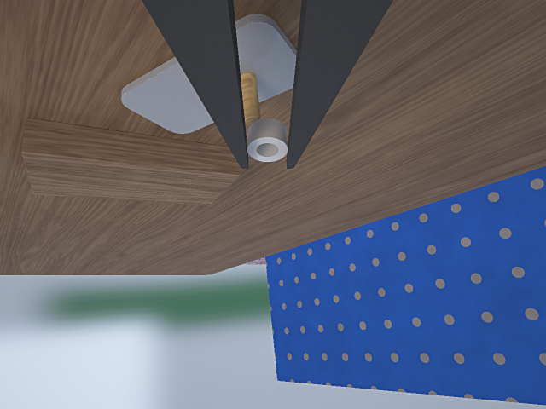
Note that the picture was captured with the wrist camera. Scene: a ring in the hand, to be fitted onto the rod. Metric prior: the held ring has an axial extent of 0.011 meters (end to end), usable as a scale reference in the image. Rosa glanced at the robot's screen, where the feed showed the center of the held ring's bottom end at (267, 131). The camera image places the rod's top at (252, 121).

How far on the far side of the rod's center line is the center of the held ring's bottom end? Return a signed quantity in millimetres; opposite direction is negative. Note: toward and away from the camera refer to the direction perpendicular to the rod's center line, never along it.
+4.2
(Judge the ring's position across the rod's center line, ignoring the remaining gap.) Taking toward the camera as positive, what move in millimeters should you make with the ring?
4.2 mm
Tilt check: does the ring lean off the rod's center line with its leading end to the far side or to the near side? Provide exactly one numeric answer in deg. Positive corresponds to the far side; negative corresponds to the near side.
+10
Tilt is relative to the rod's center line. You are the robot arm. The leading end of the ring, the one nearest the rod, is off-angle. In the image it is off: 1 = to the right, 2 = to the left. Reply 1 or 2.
1
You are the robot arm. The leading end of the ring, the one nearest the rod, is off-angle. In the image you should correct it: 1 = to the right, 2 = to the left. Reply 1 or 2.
2
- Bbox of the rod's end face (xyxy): [244, 117, 259, 125]
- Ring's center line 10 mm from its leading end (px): (267, 148)
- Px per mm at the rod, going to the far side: 1.2
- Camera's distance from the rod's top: 16.6 cm
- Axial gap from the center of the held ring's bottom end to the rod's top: 3.4 mm
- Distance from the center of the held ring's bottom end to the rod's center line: 7.7 mm
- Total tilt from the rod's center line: 12°
